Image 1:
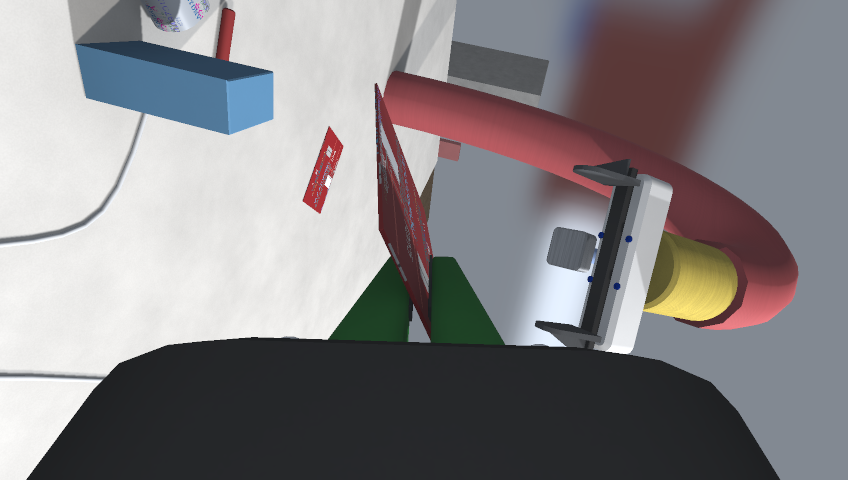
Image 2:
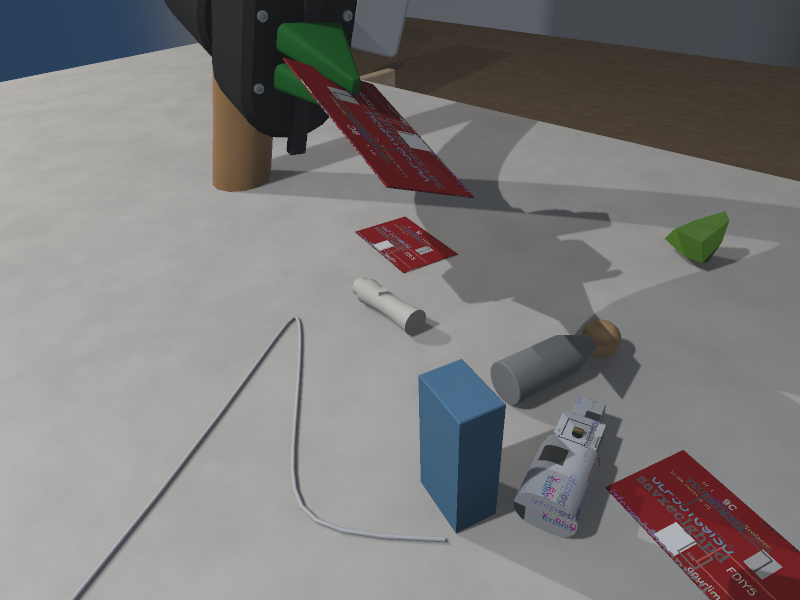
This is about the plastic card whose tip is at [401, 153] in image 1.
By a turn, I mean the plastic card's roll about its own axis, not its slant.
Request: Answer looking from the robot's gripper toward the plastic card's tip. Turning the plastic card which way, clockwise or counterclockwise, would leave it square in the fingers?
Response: Clockwise

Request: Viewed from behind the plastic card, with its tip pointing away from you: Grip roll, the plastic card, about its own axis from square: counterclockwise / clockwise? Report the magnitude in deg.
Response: Counterclockwise, 18°
